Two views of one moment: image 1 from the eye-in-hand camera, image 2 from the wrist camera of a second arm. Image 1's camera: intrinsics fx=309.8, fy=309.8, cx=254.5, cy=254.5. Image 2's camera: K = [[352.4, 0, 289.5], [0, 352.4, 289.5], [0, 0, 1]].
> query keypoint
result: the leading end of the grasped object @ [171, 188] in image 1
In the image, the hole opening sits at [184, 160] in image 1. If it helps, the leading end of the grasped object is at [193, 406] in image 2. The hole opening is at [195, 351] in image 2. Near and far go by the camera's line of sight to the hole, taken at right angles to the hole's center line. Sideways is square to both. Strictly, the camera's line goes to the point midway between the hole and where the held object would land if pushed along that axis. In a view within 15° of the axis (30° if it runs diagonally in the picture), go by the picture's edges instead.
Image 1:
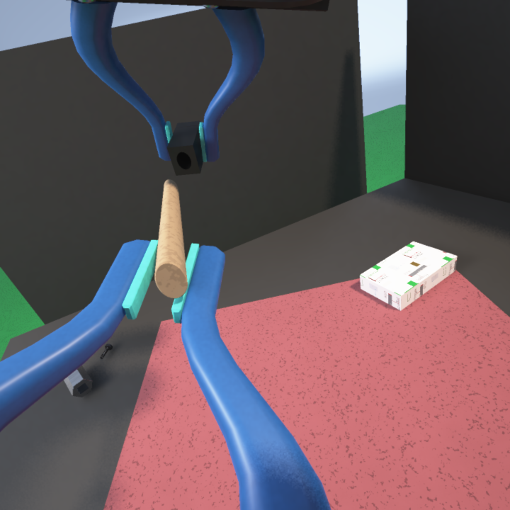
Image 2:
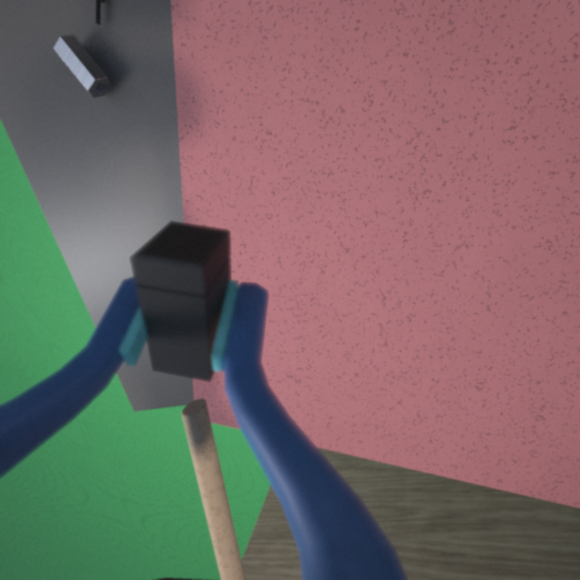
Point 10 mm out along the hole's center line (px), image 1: [180, 172]
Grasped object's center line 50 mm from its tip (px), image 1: [171, 226]
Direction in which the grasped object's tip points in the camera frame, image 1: [-0.24, -0.39, 0.89]
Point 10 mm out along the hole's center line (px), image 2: [198, 383]
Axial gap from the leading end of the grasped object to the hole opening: 20.3 mm
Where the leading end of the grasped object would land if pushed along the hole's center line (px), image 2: [187, 346]
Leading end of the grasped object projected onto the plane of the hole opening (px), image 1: [180, 163]

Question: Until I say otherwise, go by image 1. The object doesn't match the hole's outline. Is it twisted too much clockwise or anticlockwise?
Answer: anticlockwise

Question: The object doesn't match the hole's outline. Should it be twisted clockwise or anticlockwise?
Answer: clockwise

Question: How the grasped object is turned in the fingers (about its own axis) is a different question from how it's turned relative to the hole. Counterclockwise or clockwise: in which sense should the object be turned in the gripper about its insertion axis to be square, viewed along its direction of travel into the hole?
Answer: Clockwise

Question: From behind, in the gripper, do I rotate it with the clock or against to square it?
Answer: with

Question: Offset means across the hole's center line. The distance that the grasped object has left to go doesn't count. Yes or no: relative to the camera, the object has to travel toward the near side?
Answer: Yes

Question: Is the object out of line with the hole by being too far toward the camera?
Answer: No

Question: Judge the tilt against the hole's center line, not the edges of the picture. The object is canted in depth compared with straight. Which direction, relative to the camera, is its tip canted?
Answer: Away from the camera

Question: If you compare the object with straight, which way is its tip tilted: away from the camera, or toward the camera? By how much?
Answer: Away from the camera, 25.7 degrees
